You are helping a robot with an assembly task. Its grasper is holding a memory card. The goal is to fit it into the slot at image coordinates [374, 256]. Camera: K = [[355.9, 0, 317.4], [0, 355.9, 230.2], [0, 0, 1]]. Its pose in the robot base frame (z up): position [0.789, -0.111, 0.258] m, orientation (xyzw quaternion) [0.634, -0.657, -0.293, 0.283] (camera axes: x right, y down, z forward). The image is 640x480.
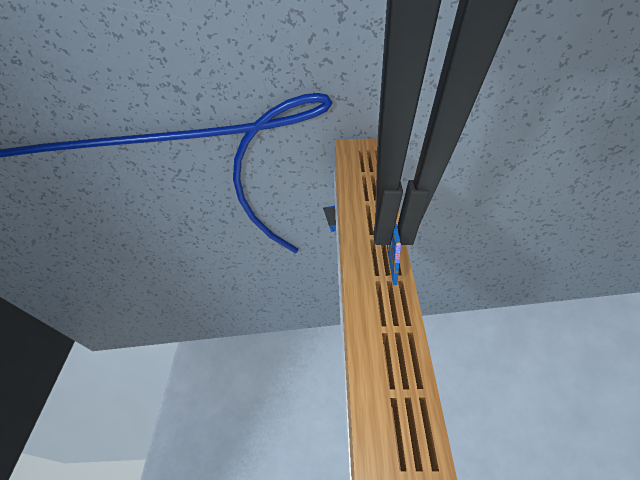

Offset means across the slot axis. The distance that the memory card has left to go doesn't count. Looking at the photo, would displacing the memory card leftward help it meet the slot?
Yes
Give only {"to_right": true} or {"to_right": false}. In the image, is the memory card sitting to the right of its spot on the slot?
{"to_right": true}
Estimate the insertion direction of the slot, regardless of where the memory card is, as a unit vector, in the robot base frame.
[-1.00, 0.00, 0.00]
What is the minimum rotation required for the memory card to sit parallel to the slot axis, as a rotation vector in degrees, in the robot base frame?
[0, 0, -5]
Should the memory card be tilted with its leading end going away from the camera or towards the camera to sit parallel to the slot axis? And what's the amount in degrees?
towards, 1°
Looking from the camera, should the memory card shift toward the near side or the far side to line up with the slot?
Far side
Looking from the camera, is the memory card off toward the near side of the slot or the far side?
Near side
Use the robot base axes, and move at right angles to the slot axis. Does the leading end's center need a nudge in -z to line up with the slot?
yes
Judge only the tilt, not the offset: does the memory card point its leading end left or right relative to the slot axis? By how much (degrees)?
right, 5°
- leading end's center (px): [391, 265]
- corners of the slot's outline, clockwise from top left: [369, 239], [374, 239], [379, 275], [374, 276]
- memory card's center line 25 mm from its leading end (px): [393, 233]
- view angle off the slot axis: 38°
